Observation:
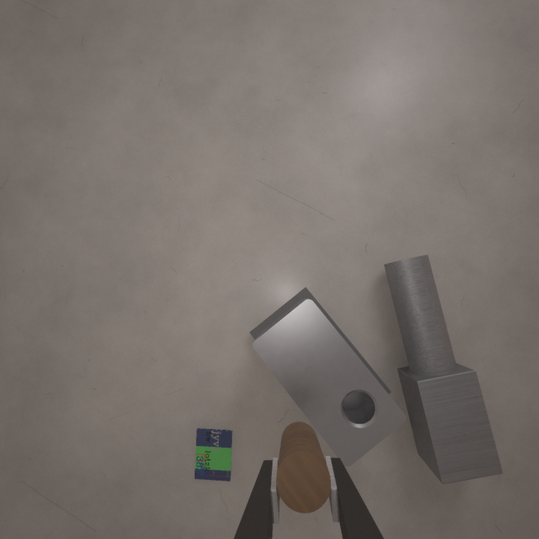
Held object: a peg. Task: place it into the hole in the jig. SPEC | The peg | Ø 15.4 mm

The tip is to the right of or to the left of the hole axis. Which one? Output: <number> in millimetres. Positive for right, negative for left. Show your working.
Tip at x=299, y=441, hole at x=359, y=408
Gap along the axis ≈ 25.5 mm
Pushed straight in, it lands at x=297, y=418
Its miss has a component of 61.6 px left
Scale that way ≈ 1.99 px/mm
Offset = 61.6 / 1.99 = 31.0 mm
Answer: -31.0
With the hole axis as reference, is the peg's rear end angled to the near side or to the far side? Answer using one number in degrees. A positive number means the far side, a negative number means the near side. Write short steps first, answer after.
Tip at x=299, y=441
30 mm back along its center line: x=301, y=463
If it were straight, that would be at x=302, y=484
The difference has a component of 18.7 px to the near side
At about 3.2 px/mm, that's 18.7 / 3.2 = 5.8 mm
Its rear end leans asin(5.8 / 30) = 11° that way, so its tip points to the far side
Answer: -11
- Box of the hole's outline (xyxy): [343, 392, 375, 425]
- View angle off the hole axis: 22°
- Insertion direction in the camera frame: [0.06, 0.08, 0.99]
